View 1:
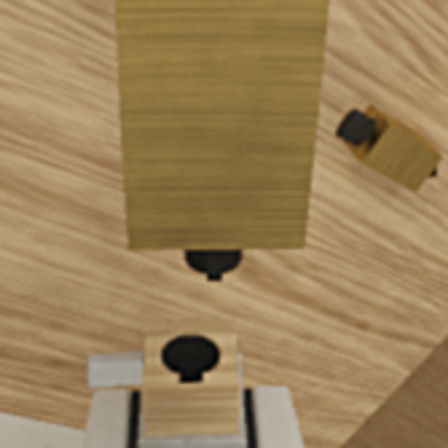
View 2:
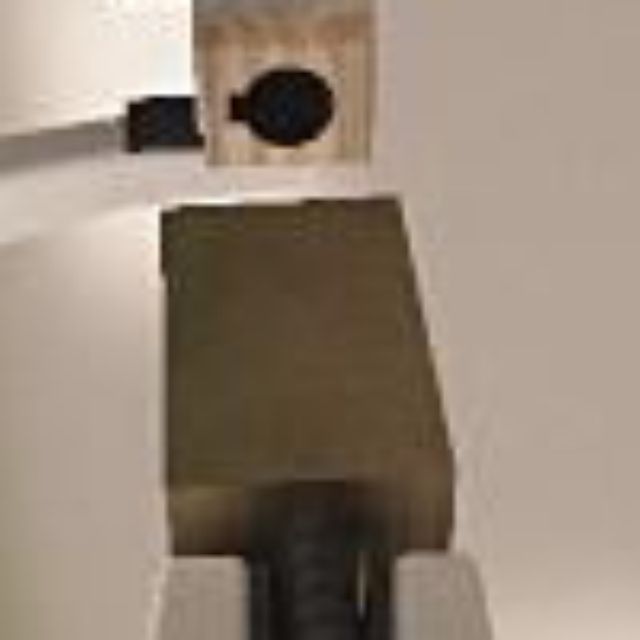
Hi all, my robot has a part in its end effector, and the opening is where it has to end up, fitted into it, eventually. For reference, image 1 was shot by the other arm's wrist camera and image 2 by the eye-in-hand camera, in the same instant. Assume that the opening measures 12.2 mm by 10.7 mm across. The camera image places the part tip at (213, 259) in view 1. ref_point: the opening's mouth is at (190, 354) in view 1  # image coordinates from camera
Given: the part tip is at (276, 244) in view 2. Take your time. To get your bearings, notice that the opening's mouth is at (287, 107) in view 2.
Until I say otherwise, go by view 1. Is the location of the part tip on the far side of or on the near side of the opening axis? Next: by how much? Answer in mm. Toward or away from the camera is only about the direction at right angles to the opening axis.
near side, 2 mm
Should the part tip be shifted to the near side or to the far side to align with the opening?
far side
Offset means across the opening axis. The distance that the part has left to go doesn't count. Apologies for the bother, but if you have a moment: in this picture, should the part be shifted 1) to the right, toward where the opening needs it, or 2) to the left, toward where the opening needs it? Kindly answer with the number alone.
2
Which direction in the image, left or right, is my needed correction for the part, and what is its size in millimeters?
Left, 4 mm
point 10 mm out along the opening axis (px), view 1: (190, 314)
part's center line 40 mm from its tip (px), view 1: (218, 14)
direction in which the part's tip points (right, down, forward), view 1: [-0.04, 0.75, 0.66]
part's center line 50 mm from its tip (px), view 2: (311, 572)
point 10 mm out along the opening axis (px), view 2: (290, 151)
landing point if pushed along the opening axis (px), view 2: (272, 134)
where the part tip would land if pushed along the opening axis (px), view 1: (211, 361)
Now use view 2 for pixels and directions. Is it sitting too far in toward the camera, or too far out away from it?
Too far out away from it
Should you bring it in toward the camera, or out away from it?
In toward the camera
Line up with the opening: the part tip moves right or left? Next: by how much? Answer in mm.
right, 2 mm
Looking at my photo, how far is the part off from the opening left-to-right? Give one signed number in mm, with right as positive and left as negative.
-2 mm
